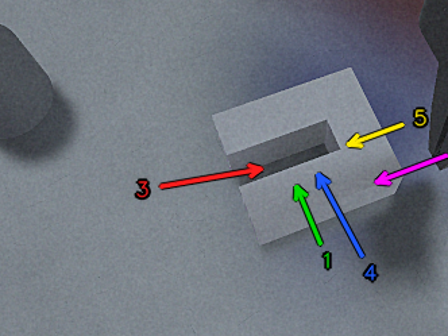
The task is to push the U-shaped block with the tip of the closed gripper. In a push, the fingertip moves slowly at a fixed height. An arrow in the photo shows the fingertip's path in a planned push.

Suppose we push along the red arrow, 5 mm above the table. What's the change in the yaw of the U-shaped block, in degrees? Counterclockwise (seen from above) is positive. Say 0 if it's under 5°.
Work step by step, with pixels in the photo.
The push goes from (161, 186) to (260, 169).
In the photo, it goes mostly right.
The center of mass is at (310, 153). Projected to the push's height, it's at (310, 161).
The push's line passes through the center of mass.
Pushing right, through the center of mass, slides it with almost no turn.
Answer: 0
